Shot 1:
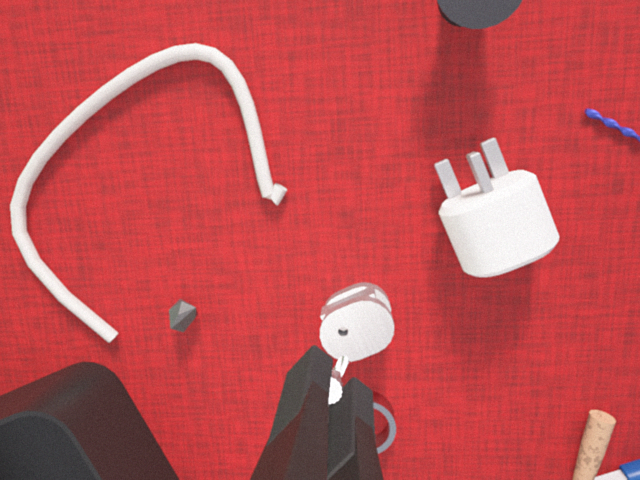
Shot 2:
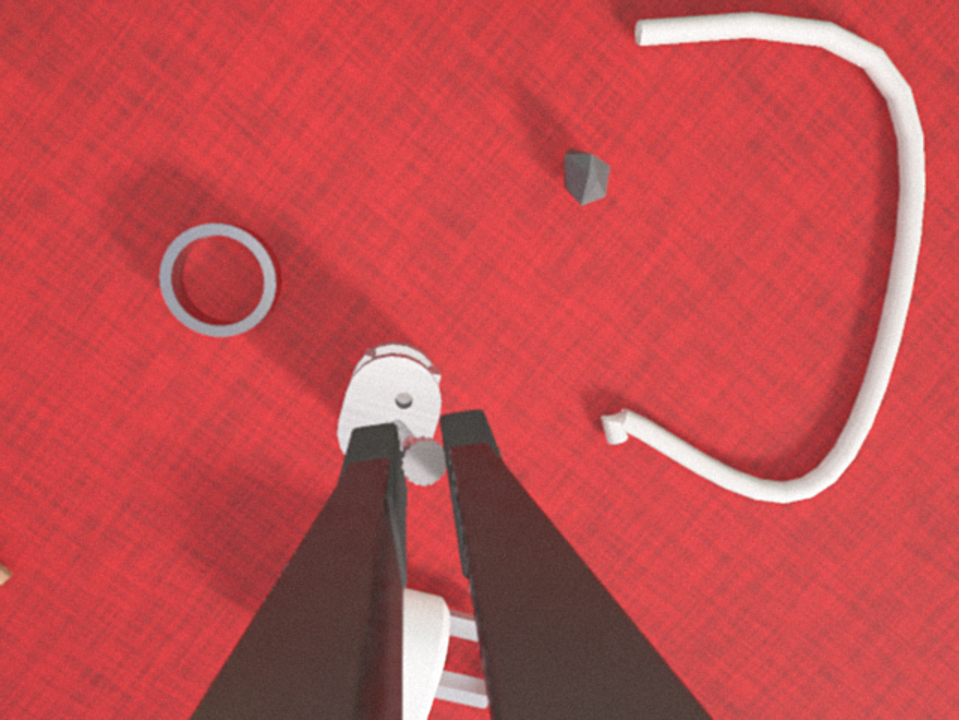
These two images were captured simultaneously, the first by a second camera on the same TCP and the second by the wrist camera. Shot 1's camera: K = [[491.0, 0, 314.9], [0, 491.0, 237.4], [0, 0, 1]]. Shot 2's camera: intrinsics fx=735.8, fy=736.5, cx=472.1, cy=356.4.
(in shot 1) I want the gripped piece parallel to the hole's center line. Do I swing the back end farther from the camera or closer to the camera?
farther
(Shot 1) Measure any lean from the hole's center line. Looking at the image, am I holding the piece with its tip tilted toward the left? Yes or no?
No
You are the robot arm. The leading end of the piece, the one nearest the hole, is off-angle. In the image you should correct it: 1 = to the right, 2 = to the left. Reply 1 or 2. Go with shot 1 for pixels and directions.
2
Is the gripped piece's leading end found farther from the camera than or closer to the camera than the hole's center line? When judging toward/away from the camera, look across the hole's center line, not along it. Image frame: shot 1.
farther
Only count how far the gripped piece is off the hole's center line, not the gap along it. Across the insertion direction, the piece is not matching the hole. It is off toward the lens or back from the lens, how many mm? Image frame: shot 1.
Back from the lens, 1.1 mm.
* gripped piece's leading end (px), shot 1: (344, 360)
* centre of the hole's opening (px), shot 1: (343, 331)
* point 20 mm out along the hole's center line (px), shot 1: (341, 351)
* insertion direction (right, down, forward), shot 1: [0.08, -0.23, 0.97]
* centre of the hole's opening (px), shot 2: (404, 400)
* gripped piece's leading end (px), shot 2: (396, 426)
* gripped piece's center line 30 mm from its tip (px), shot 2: (424, 461)
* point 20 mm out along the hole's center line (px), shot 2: (403, 420)
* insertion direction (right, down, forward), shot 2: [-0.08, -0.18, 0.98]
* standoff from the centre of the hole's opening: 25.3 mm
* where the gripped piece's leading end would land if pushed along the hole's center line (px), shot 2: (398, 401)
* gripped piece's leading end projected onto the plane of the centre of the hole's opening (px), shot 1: (345, 334)
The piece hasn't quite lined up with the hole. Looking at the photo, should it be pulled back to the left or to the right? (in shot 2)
It should be pulled back to the right.
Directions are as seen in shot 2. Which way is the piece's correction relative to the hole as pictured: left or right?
Right
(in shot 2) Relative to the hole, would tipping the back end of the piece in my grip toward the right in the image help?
No
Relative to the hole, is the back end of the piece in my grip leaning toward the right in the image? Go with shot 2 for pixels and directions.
Yes
